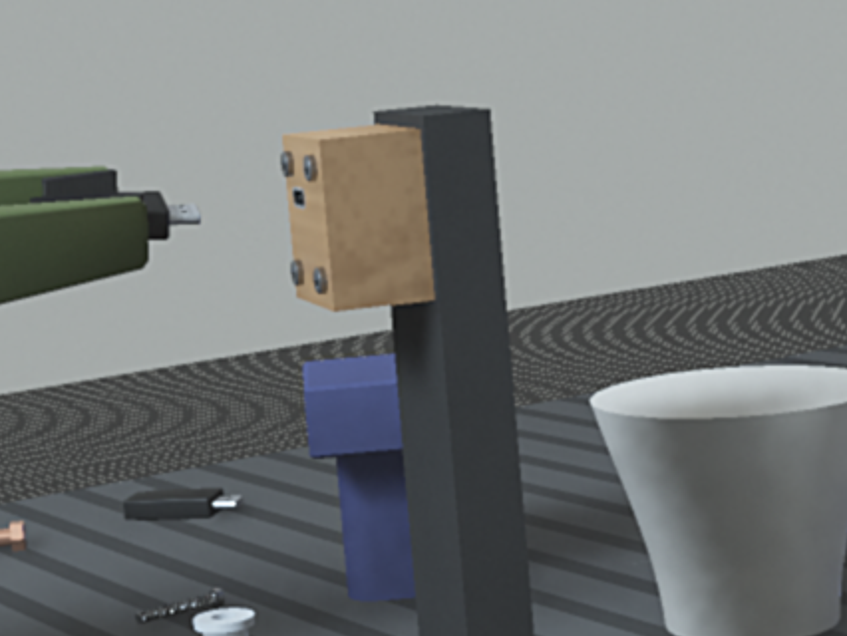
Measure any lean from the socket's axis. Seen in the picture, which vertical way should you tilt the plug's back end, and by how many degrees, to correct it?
Down, 4°
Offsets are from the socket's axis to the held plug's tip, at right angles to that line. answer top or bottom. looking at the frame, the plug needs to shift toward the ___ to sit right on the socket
top
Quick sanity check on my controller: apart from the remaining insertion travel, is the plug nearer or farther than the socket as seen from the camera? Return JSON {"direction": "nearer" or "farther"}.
{"direction": "farther"}
